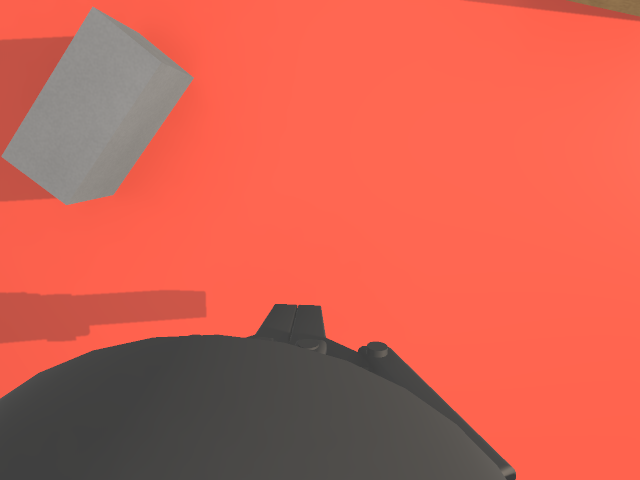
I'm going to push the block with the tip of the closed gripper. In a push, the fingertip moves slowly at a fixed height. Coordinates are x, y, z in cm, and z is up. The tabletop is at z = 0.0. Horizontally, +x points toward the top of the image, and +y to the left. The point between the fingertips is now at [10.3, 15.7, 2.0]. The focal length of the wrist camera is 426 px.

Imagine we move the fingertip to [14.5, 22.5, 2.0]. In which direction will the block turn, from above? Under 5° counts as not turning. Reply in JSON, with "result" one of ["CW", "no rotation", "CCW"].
{"result": "CW"}
